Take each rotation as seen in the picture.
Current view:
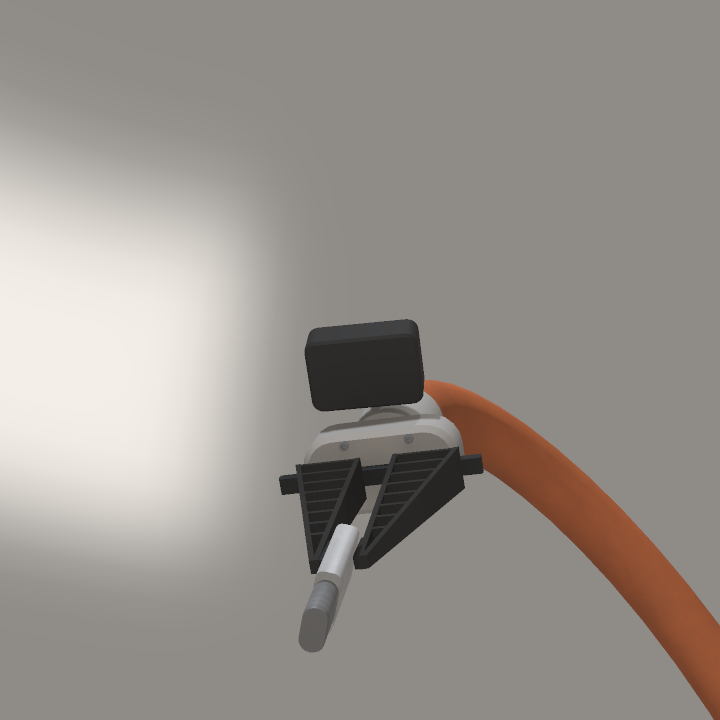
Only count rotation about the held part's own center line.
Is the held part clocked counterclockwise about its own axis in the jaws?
no
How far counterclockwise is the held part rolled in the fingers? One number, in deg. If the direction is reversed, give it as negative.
-20
